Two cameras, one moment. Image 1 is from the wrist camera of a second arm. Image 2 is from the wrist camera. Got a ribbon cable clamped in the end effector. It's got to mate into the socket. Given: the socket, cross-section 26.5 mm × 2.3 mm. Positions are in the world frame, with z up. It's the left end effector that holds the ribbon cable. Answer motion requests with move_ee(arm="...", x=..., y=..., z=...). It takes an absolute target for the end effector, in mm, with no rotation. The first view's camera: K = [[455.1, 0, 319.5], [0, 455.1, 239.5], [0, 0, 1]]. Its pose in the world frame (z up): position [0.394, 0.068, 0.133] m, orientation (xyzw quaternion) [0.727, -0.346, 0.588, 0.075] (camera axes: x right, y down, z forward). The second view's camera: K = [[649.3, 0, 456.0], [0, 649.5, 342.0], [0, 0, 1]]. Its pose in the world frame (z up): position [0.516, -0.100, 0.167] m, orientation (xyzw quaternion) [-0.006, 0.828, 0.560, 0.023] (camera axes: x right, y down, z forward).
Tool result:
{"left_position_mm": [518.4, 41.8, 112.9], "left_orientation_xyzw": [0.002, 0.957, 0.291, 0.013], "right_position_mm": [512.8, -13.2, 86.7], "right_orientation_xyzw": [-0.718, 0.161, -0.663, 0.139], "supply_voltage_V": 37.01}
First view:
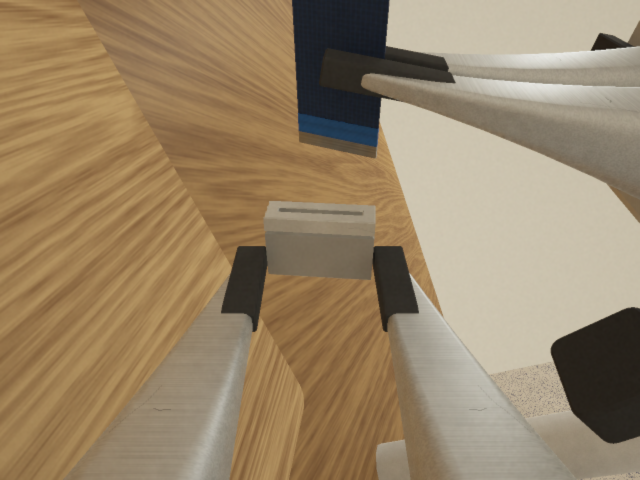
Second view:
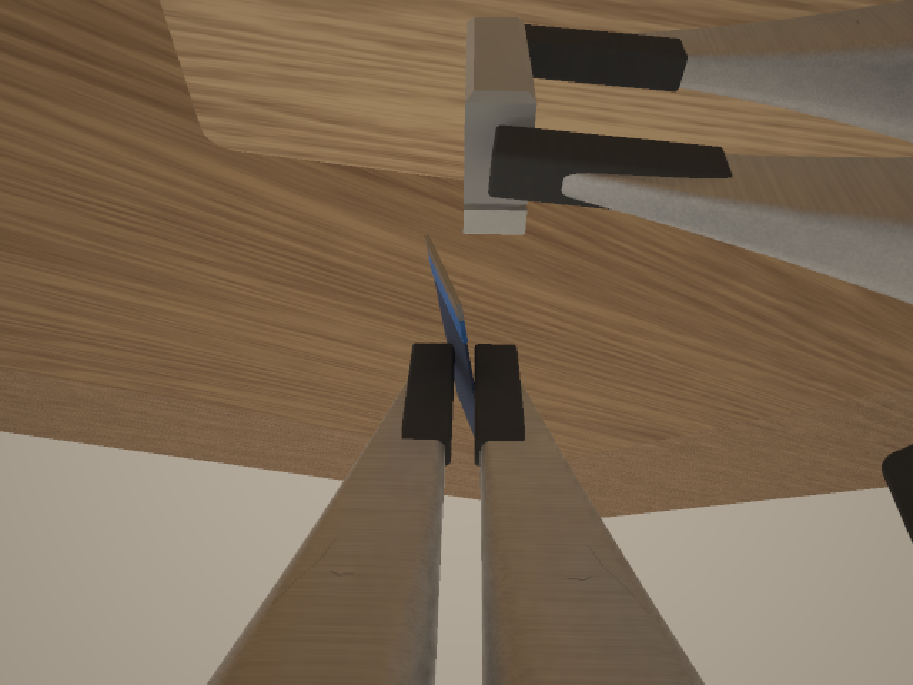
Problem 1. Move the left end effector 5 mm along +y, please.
move_ee(arm="left", x=518.4, y=46.8, z=112.9)
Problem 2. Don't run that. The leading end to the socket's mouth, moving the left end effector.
move_ee(arm="left", x=509.1, y=28.5, z=101.9)
